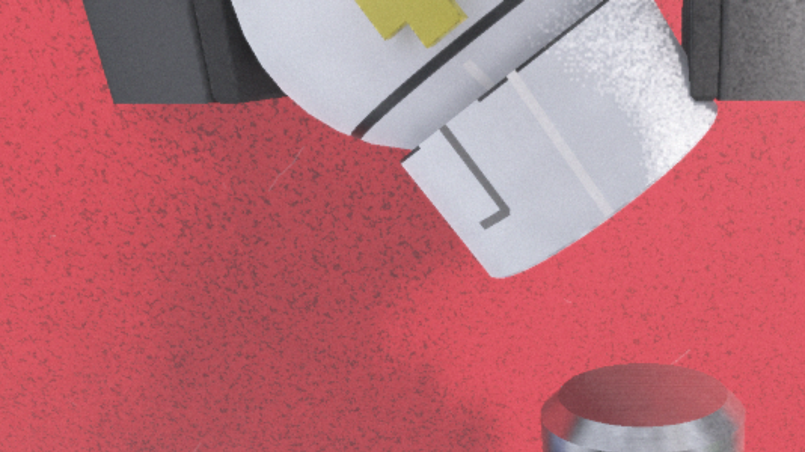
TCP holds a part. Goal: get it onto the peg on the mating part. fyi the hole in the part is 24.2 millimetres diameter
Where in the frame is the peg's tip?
(642, 392)
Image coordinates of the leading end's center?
(601, 192)
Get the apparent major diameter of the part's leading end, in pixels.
281
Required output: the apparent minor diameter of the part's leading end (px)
46
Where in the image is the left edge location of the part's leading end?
(493, 269)
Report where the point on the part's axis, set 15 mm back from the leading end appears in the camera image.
(509, 60)
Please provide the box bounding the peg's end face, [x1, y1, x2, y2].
[558, 363, 727, 426]
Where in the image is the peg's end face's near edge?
(645, 427)
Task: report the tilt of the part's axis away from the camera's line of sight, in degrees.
81
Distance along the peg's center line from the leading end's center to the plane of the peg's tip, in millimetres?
20.4 mm
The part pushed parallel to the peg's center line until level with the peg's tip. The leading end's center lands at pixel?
(605, 378)
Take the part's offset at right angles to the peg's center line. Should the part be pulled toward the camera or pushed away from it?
pulled
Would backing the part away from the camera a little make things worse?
Yes
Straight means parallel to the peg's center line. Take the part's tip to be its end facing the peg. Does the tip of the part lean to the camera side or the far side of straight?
It leans to the far side, by 3°.
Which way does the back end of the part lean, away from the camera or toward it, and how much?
Toward the camera, 3 degrees.
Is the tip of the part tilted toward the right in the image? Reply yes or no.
yes
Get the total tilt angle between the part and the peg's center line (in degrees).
34
